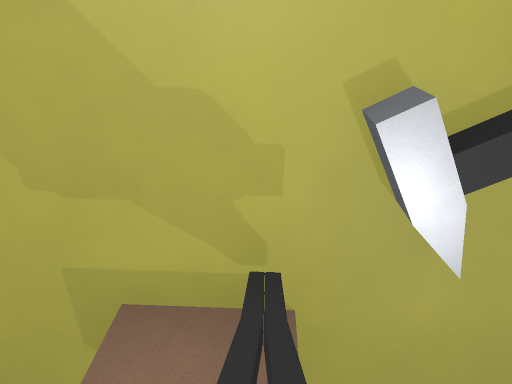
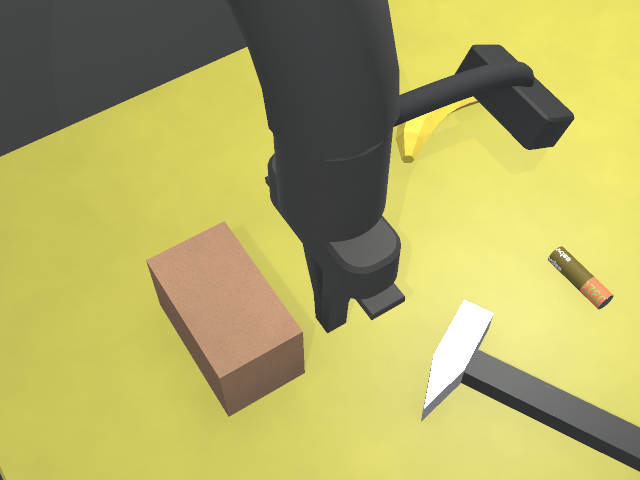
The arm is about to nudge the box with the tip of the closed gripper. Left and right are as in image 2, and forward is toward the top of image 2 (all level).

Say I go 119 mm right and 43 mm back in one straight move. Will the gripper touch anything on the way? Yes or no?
Yes
